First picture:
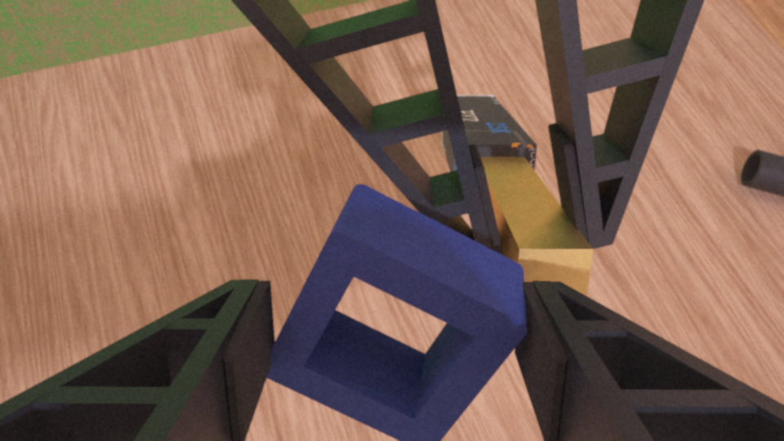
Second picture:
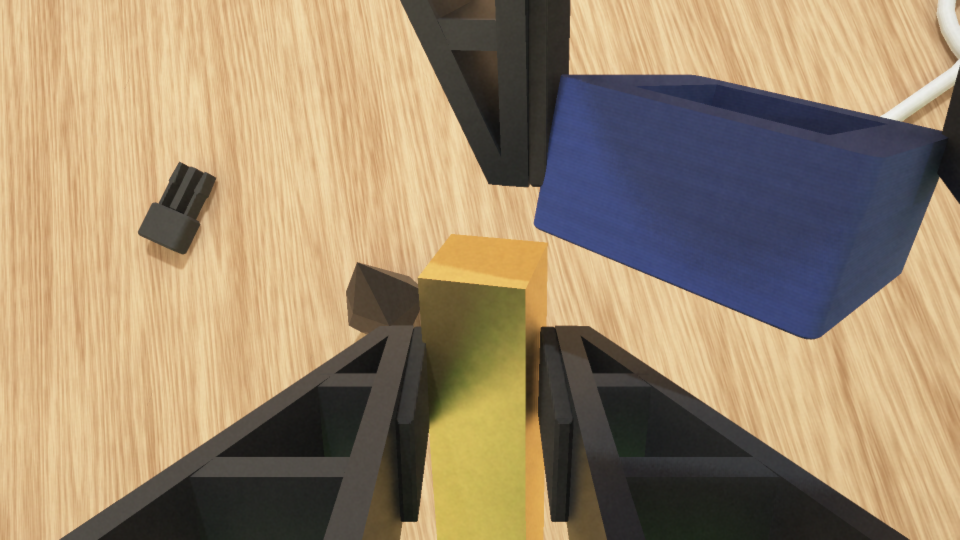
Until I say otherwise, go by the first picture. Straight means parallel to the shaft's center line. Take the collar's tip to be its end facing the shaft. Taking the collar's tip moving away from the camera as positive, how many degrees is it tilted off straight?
-4°
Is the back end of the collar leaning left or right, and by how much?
Left, 10°
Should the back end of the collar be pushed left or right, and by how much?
Right, 10°
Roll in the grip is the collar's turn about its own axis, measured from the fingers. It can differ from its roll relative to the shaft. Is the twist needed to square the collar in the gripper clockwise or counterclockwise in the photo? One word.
counterclockwise
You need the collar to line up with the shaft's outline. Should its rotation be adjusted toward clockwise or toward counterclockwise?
It should be adjusted toward counterclockwise.
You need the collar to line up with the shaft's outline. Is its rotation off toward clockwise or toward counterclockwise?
It's off toward clockwise.
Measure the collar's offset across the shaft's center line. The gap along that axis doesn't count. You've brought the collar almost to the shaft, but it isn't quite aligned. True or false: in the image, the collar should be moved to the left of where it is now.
False
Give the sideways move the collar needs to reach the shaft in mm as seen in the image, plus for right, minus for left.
+29.0 mm
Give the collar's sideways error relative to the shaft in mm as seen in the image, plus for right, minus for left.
-29.0 mm
